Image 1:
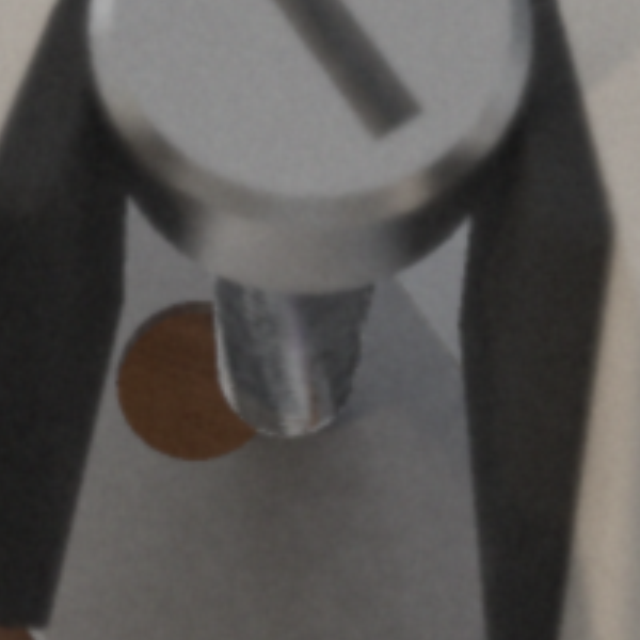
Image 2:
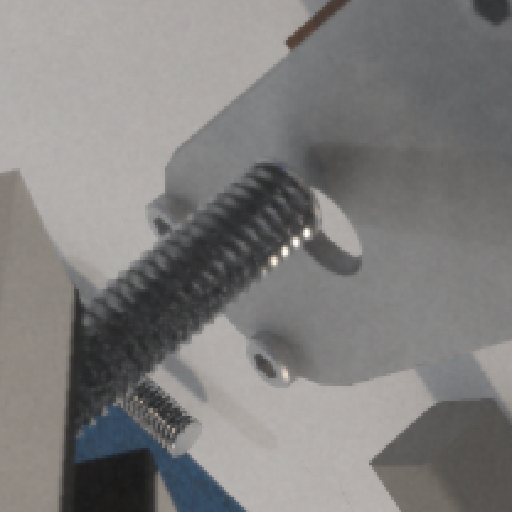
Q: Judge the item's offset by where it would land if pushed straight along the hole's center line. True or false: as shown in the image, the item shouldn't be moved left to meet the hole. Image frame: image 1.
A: False

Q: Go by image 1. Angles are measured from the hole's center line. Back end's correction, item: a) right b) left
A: a
